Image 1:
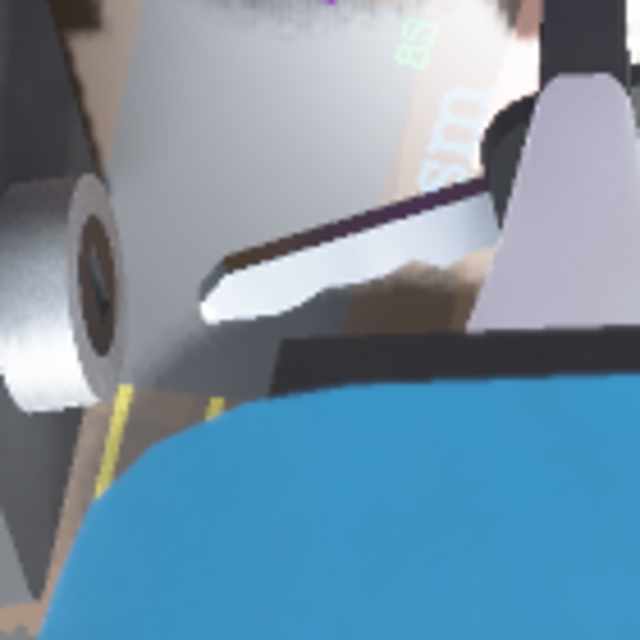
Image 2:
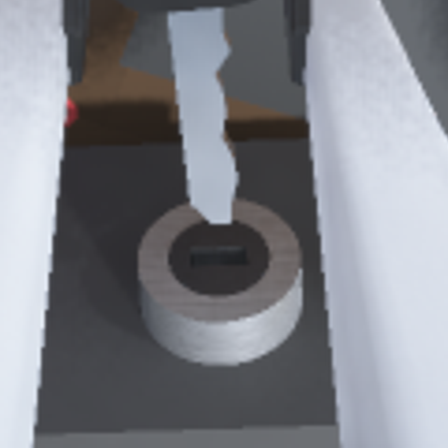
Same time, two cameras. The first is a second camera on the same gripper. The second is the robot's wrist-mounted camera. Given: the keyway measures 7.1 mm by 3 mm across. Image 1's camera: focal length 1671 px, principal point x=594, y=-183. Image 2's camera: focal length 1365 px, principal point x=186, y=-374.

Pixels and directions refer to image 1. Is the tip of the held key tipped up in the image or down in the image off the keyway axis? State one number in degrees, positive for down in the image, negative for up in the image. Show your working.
Tip at x=202, y=304
20 mm back along its center line: x=415, y=236
If it were straight, that would be at x=421, y=272
The difference has a component of 35.6 px up in the image
At about 11.15 px/mm, that's 35.6 / 11.15 = 3.2 mm
Its tail end leans asin(3.2 / 20) = 9° that way, so its tip points down in the image
Answer: 9
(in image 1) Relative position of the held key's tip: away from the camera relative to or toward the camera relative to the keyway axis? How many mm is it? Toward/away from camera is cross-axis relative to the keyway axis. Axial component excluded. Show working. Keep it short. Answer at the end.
Image 1: tip at x=202, y=304, keyway at x=97, y=285
Image 2: tip at x=221, y=217, keyway at x=219, y=256
Let g be the gap along the axis, d the offset away from image 1's camera, and s the offset downward in image 1
s ≈ 3.1 mm
In image 1 it looks 8.9 mm out along the axis: 0.97 g + 0.25 d = 8.9
In image 2 it looks 0.5 mm across the axis (right is positive): 0.64 d + 0.76 s = 0.5
Solving: g = 9.9 mm, d = -2.9 mm
Answer: toward, 2.9 mm
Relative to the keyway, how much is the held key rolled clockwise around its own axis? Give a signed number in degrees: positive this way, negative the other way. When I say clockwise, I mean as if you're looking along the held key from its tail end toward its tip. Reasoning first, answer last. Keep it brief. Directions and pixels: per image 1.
Across its tip, its midline runs from x=199, y=296 to x=205, y=313
Matched to the keyway, that would run from x=199, y=296 to x=205, y=313
So it's rolled about 0°
Answer: 0
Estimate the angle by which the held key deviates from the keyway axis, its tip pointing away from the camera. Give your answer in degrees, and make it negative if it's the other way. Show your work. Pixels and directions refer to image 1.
If it were straight, the held key would be seen about 79° from end-on
It's seen about 84° from end-on
Its tail end leans 84 - 79 = 5° away from the camera, so its tip points toward the camera
Answer: -5
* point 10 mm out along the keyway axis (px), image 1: x=206, y=269
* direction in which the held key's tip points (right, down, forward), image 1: [-0.95, 0.26, -0.18]
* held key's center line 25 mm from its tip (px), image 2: x=198, y=23
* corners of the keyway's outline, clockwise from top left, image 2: x=190, y=248, x=246, y=246, x=247, y=264, x=190, y=266
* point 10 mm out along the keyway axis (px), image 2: x=215, y=192
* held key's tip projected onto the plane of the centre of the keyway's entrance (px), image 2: x=224, y=282
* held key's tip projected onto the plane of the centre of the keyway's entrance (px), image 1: x=92, y=321
